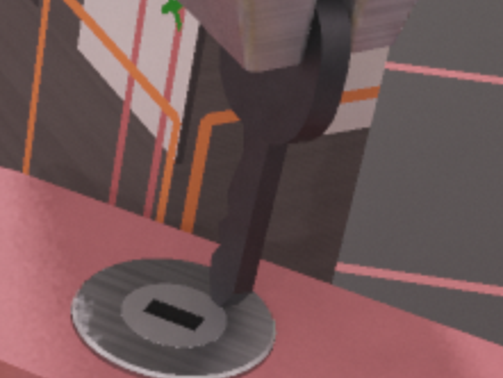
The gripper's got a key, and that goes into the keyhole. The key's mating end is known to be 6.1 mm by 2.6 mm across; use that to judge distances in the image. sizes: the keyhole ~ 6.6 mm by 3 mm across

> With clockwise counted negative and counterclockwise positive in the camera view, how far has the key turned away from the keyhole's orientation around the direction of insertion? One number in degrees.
-37°

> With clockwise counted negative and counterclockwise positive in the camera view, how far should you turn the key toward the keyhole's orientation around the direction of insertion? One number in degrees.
+37°

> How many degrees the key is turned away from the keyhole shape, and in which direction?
37° clockwise

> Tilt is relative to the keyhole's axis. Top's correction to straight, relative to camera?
6° toward the camera.

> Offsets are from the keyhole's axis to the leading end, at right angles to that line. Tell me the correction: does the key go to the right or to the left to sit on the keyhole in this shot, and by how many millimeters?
To the left, 5 millimeters

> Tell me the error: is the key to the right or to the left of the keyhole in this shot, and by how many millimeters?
To the right, 5 millimeters

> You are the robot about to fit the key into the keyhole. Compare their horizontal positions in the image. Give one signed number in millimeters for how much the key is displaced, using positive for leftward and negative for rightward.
-5 mm

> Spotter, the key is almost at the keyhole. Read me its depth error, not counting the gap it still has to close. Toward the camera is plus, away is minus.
-4 mm

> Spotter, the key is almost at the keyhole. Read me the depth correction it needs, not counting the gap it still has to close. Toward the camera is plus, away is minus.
+4 mm
